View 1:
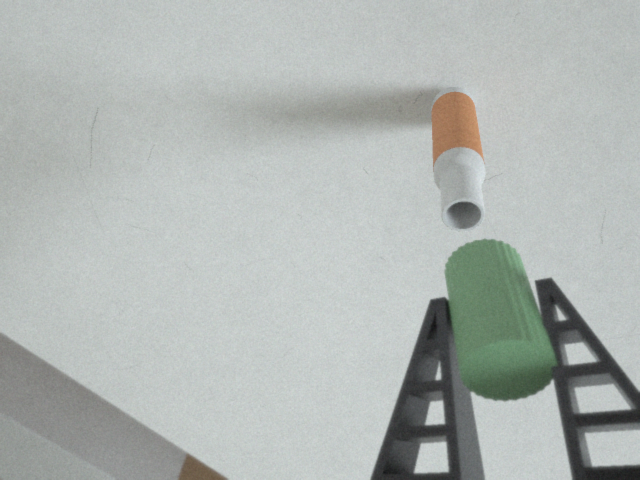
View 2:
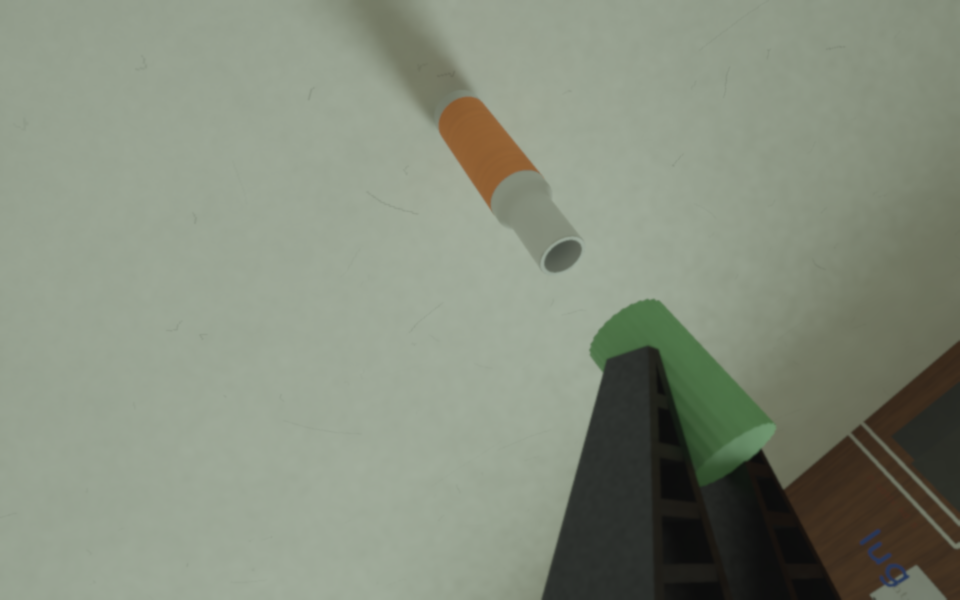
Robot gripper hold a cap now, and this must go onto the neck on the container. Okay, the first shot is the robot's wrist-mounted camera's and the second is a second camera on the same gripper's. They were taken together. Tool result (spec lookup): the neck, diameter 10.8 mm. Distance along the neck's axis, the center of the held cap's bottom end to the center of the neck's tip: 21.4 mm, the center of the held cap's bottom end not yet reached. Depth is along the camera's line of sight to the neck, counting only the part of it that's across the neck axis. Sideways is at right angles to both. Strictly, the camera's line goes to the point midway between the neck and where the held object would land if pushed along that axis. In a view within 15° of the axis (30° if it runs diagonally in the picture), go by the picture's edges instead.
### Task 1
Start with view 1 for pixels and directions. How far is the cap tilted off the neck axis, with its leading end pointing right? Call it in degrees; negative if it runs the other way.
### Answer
-4
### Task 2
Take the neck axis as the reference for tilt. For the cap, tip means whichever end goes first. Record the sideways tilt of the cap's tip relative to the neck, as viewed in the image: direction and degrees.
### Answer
Left, 4°
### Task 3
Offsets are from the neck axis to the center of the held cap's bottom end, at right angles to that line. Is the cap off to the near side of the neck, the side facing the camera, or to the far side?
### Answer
near
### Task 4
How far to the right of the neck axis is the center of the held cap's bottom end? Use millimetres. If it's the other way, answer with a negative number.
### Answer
3.1
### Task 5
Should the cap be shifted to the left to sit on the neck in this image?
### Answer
Yes
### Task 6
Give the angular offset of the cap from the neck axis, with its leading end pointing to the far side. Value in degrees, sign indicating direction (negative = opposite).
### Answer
3
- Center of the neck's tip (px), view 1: (463, 215)
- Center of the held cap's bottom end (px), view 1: (482, 269)
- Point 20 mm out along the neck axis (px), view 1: (468, 268)
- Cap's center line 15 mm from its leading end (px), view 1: (494, 316)
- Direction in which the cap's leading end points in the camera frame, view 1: [0.09, -0.59, 0.80]
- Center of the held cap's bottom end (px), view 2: (626, 331)
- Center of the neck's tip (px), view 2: (563, 256)
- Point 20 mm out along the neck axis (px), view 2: (612, 323)
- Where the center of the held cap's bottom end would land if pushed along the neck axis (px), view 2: (573, 260)
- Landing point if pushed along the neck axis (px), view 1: (475, 211)
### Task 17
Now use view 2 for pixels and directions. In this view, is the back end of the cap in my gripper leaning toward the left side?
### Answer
No
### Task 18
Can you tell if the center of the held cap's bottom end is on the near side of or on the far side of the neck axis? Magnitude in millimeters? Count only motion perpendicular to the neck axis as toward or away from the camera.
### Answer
Far side, 3.0 mm
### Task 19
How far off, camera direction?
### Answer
3.0 mm too far from the camera.
